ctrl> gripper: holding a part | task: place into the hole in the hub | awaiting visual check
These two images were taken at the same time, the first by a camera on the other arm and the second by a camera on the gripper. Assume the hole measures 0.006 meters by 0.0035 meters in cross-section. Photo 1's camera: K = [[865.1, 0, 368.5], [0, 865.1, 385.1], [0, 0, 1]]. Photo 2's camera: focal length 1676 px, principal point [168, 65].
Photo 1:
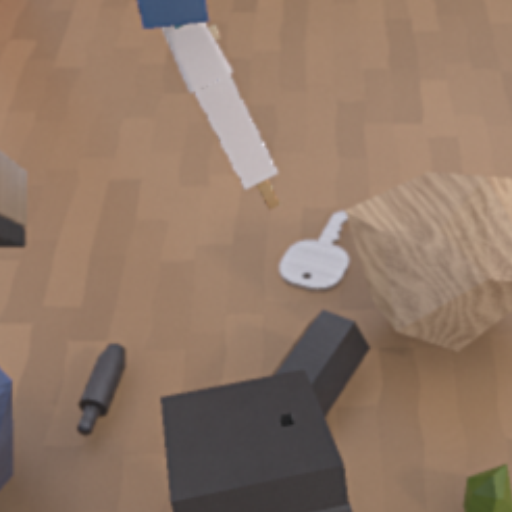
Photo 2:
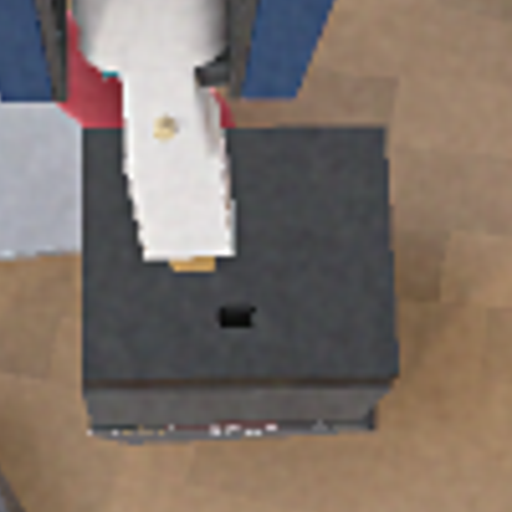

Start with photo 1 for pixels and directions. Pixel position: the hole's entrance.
[286, 420]
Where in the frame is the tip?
[272, 202]
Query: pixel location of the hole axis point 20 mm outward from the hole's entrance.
[276, 350]
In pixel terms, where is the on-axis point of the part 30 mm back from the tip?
[206, 72]
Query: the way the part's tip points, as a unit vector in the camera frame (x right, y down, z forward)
[0.36, 0.71, 0.61]
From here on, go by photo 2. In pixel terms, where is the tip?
[194, 261]
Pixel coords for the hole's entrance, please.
[237, 316]
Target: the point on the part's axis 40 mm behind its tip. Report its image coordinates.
[160, 68]
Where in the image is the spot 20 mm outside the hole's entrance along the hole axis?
[244, 293]
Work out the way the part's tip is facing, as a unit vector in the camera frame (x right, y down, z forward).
[0.10, 0.59, 0.80]
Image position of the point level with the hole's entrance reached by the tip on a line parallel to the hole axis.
[185, 337]
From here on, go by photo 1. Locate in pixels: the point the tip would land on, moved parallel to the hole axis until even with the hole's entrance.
[305, 433]
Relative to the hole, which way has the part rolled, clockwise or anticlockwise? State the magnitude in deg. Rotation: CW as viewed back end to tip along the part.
Can't tell exactly from this view: probably between 24° clockwise and 12° anticlockwise. A closer look or another angle would help.
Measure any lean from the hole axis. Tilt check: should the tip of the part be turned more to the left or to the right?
left
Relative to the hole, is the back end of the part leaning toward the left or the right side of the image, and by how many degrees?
Toward the left side, 18 degrees
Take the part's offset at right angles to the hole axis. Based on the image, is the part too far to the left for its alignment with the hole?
No
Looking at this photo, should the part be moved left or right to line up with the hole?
It should be moved left.
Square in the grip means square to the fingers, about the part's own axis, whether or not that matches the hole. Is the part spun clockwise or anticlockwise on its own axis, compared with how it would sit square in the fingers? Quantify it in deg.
Can't tell exactly from this view: somewhere between 20° clockwise and 16° anticlockwise. A closer look or another angle would help.
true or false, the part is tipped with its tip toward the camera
false
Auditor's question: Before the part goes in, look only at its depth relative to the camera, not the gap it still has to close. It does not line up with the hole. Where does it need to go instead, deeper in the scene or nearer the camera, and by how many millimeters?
Deeper in the scene, 7.8 mm
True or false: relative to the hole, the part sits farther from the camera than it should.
False
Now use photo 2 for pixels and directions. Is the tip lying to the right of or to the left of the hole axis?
left
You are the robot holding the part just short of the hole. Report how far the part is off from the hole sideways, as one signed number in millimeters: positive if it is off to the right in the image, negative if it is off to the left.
-8.2 mm
